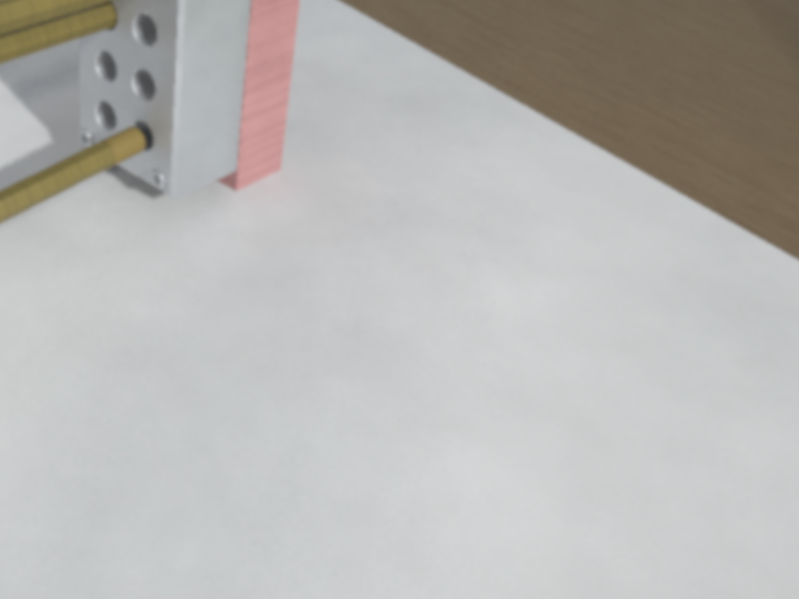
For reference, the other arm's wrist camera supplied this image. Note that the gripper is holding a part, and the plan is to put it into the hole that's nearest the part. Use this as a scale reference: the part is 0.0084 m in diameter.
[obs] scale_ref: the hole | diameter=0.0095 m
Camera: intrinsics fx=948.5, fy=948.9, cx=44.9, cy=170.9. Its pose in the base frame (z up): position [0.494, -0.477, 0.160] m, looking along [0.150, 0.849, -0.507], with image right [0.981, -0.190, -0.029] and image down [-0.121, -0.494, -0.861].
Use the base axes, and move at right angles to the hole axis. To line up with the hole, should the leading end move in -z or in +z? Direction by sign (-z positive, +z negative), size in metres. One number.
-0.0002
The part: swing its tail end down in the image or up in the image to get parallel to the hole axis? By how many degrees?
3.6° up
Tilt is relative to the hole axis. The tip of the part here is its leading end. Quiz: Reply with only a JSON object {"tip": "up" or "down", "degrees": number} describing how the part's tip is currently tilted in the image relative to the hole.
{"tip": "up", "degrees": 3.6}
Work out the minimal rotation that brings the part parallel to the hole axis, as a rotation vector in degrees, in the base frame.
[-2, 5, 1]
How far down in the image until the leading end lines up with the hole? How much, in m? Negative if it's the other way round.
-0.0002
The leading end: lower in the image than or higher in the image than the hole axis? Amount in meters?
0.0002 m lower
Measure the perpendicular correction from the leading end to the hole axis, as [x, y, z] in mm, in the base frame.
[0.0, 0.0, 0.2]
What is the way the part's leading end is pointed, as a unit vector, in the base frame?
[0.90, 0.42, 0.09]
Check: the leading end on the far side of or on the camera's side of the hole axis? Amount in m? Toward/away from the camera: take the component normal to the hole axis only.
0.0001 m to the far side
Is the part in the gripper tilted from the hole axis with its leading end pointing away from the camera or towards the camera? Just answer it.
towards
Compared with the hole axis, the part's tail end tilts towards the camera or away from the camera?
away
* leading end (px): (138, 137)
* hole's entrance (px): (142, 135)
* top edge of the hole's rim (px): (136, 121)
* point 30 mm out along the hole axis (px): (63, 167)
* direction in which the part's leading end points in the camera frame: [0.80, -0.40, 0.45]
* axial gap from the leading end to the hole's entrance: 0.0016 m
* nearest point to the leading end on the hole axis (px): (138, 137)
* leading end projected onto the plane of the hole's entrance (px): (142, 136)
